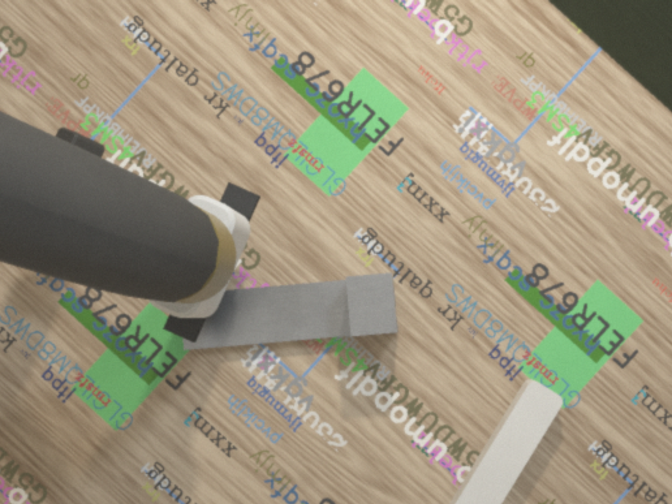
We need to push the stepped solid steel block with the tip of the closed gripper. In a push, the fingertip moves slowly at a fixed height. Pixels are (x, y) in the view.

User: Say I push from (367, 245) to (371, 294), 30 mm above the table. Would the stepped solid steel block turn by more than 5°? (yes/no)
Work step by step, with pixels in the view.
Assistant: In the view, it goes mostly down.
The center of mass is at (324, 309).
The push's line passes right of the center of mass.
Pushing down, right of the center of mass, turns it clockwise.
Answer: yes
